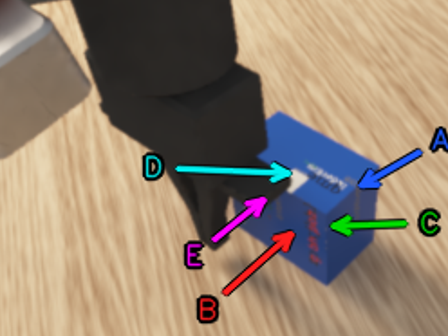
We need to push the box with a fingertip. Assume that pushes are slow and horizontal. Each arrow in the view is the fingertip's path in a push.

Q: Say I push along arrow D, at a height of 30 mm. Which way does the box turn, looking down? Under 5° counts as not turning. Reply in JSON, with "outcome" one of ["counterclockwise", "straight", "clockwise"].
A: {"outcome": "clockwise"}
